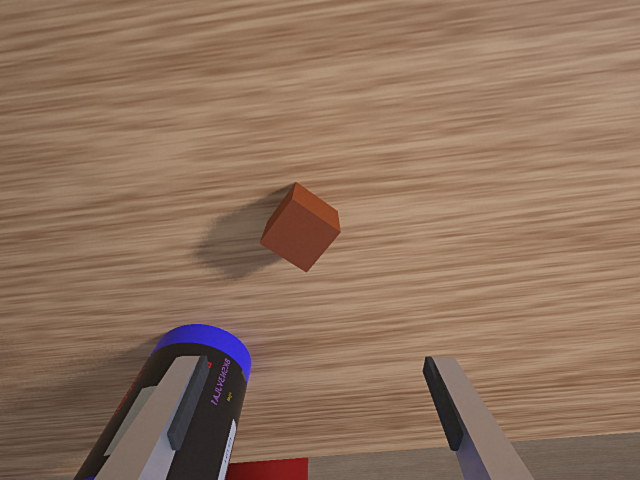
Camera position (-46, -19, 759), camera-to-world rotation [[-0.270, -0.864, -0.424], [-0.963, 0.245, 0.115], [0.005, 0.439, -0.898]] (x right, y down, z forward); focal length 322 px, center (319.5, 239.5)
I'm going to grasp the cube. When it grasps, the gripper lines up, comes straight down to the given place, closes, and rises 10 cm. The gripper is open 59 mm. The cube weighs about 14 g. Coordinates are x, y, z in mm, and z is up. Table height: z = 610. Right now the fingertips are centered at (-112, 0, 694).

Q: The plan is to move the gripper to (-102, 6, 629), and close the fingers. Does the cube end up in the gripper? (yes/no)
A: yes

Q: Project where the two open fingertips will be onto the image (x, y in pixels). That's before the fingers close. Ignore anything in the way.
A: (232, 232) and (365, 233)

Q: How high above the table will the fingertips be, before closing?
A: 19 mm

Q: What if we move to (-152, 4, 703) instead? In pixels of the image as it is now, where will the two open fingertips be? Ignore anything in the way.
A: (243, 477) and (436, 477)

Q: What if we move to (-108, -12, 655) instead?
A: (266, 265) and (424, 266)

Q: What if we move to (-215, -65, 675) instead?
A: (457, 463) and (590, 463)

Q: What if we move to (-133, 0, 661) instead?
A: (256, 331) and (405, 332)
